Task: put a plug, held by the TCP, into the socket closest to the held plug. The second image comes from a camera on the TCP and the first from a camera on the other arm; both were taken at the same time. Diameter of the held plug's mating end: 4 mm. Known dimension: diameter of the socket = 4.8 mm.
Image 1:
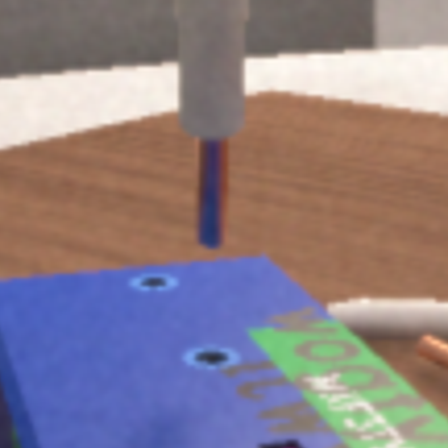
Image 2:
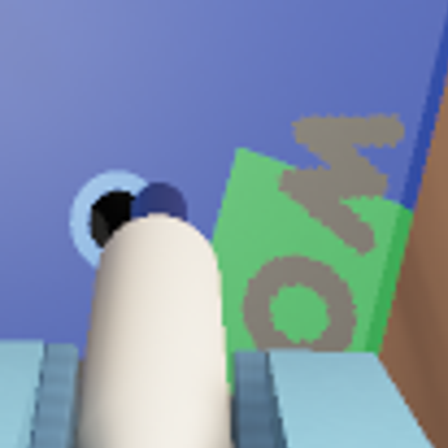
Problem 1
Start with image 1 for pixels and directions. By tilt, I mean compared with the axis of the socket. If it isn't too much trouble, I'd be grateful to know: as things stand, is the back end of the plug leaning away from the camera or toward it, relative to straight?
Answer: Toward
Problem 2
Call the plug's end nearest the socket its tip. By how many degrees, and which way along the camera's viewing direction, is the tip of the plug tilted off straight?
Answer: 20.5° away from the camera
